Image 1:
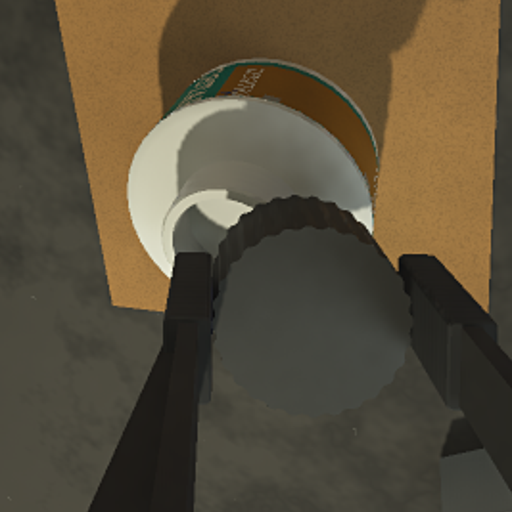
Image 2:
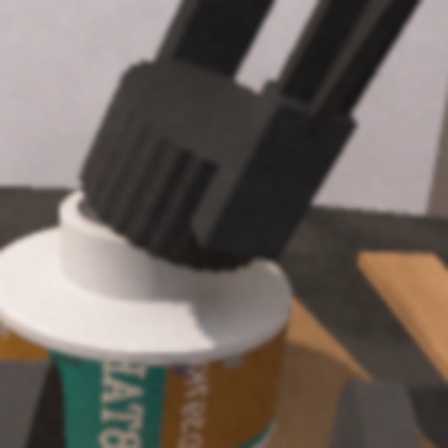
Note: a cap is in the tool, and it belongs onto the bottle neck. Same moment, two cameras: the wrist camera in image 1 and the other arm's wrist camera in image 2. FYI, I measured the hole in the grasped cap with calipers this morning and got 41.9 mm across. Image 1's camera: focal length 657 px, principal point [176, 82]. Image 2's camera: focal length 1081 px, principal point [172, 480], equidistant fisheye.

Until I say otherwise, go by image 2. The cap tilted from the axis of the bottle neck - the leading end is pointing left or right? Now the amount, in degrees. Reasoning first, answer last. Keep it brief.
Leading end at [172, 208]
20 mm back along its center line: [207, 137]
If it were straight, that would be at [178, 124]
The difference has a component of 29.4 px right
At about 4.57 px/mm, that's 29.4 / 4.57 = 6.4 mm
Its tail end leans asin(6.4 / 20) = 19° that way, so its leading end points left
Answer: 19° left

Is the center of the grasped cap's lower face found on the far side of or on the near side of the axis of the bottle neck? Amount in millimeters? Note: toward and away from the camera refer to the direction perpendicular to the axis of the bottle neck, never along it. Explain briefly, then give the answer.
Image 2: leading end at [172, 208], bottle neck at [144, 208]
Image 1: leading end at [297, 277], bottle neck at [227, 250]
Let g be the gap along the axis, d the offset away from image 2's camera, and s the offset to the right in image 2
s ≈ 6.6 mm
In image 2 it looks 0.6 mm out along the axis: 0.93 g + 0.36 d = 0.6
In image 1 it looks 19.8 mm across the axis (right is positive): -1.0 d - 0.08 s = 19.8
Solving: g = 8.5 mm, d = -20.3 mm
Answer: 20.3 mm to the near side

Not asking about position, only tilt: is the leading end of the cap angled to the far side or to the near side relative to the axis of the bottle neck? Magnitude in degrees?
11° to the far side
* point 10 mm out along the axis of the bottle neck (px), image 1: [218, 270]
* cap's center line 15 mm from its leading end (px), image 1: [304, 301]
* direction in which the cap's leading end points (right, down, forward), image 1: [0.06, -0.10, 0.99]
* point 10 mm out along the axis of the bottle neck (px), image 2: [146, 171]
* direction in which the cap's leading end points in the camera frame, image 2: [-0.39, 0.63, 0.67]
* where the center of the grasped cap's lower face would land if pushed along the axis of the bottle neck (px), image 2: [169, 242]
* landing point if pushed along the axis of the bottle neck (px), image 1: [302, 259]
